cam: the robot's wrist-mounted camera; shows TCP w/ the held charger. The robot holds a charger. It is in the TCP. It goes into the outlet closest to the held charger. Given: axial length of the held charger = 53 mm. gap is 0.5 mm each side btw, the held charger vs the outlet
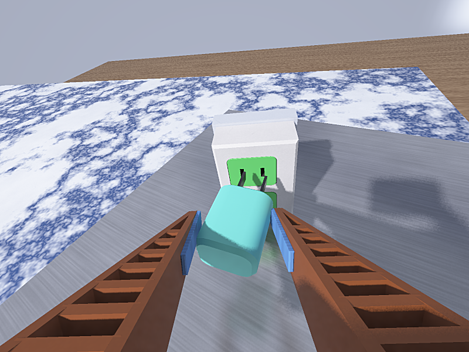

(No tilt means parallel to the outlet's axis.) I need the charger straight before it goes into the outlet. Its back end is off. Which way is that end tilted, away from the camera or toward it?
Away from the camera.

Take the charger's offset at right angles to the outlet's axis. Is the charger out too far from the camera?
No

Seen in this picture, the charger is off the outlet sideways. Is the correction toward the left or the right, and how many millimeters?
Toward the left, 1.8 mm

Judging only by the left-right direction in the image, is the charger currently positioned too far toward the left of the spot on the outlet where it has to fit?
No

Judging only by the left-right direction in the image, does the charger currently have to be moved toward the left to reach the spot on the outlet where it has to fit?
Yes

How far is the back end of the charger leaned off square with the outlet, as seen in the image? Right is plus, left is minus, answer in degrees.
-15°

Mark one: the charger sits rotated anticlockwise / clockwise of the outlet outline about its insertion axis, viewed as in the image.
clockwise

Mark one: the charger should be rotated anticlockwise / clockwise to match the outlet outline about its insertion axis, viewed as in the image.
anticlockwise
